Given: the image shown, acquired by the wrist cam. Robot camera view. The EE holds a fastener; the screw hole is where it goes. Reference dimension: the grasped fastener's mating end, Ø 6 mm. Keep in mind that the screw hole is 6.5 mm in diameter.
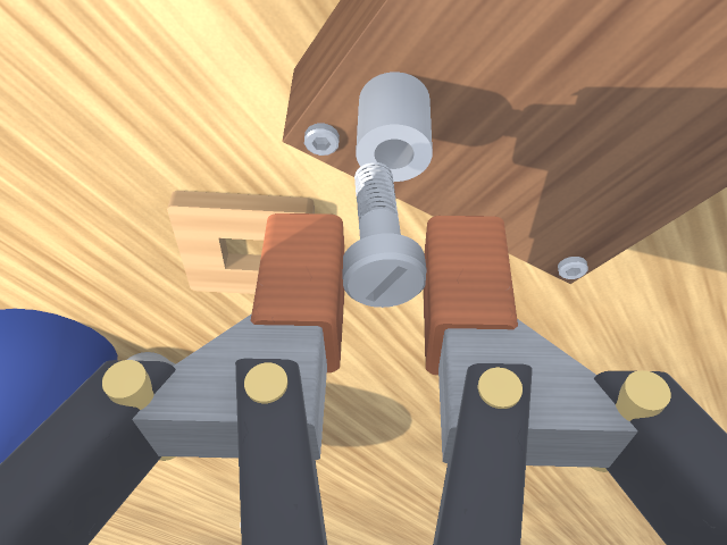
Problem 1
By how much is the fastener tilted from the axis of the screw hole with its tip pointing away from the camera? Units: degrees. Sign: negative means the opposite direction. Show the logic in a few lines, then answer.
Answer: Tip at (373, 175)
20 mm back along its center line: (384, 275)
If it were straight, that would be at (370, 279)
The difference has a component of 4.0 px closer to the camera
At about 4.42 px/mm, that's 4.0 / 4.42 = 0.9 mm
Its tail end leans asin(0.9 / 20) = 3° that way, so its tip points farther from the camera
Final answer: 3
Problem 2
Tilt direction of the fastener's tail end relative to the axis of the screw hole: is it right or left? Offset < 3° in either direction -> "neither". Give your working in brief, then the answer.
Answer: Tip at (373, 175)
20 mm back along its center line: (384, 275)
If it were straight, that would be at (370, 279)
The difference has a component of 14.7 px right
At about 7.39 px/mm, that's 14.7 / 7.39 = 2.0 mm
Its tail end leans asin(2.0 / 20) = 6° that way, so its tip points left
Final answer: right
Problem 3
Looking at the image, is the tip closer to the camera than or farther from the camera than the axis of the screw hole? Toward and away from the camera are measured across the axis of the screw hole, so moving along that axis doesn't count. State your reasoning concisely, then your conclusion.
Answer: Tip at (373, 175), screw hole at (394, 154)
Gap along the axis ≈ 6.4 mm
Pushed straight in, it lands at (374, 147)
Its miss has a component of 6.3 px closer to the camera
Scale that way ≈ 4.68 px/mm
Offset = 6.3 / 4.68 = 1.3 mm
Final answer: closer
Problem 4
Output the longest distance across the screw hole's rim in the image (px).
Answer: 40 px
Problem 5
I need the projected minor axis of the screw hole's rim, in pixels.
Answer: 30 px
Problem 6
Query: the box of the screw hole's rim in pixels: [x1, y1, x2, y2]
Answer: [374, 139, 414, 168]
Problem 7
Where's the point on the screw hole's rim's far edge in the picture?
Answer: (393, 168)
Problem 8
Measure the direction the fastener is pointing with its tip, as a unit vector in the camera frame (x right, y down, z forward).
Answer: [-0.07, -0.77, 0.64]
